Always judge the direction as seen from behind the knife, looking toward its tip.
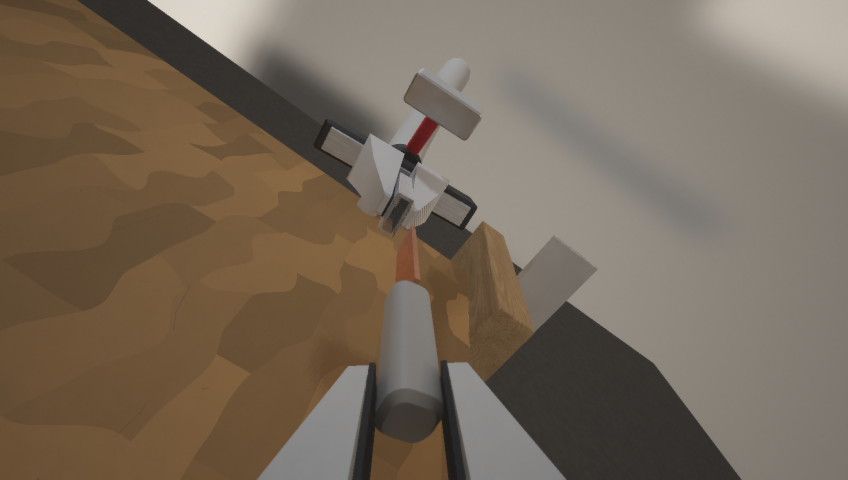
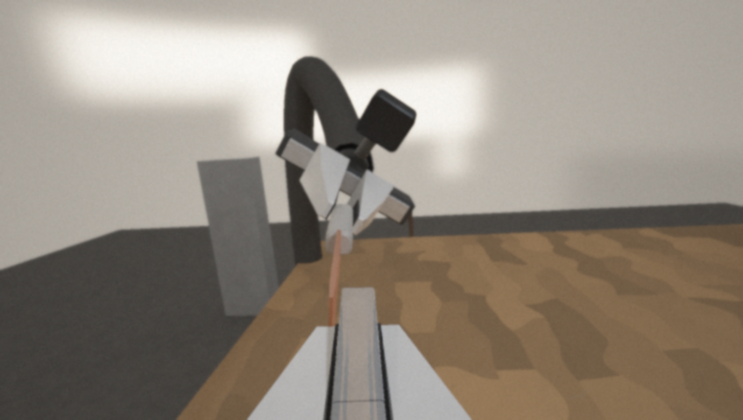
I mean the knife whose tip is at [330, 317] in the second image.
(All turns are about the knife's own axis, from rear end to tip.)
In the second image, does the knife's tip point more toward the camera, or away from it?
Toward
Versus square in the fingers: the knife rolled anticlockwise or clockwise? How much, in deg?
27° clockwise
